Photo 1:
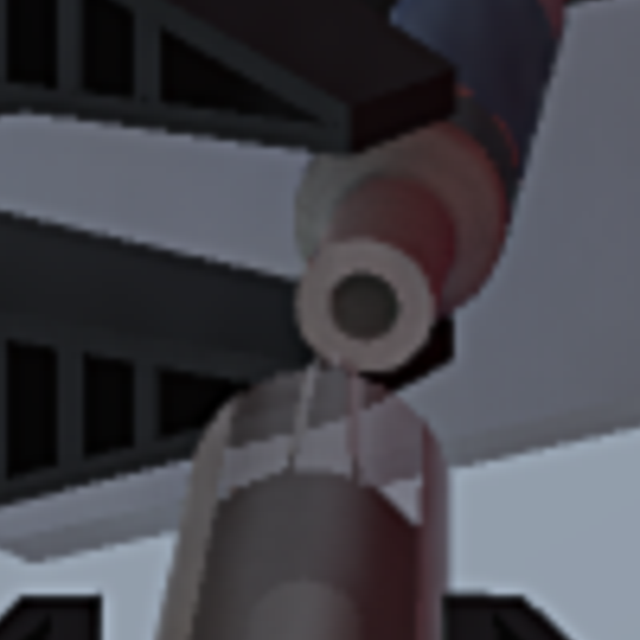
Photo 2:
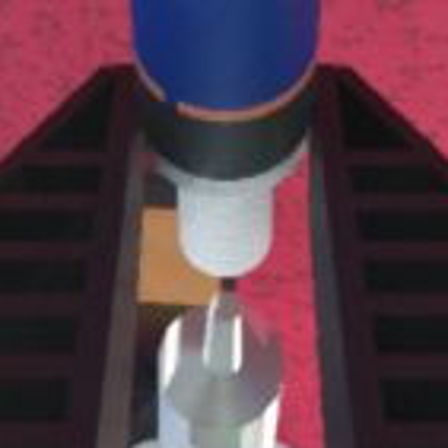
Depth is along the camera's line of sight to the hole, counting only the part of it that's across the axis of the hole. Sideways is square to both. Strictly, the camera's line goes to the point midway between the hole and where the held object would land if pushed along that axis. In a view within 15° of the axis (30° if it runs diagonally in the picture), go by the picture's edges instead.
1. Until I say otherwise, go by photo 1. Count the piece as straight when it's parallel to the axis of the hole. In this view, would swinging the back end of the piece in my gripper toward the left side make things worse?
No
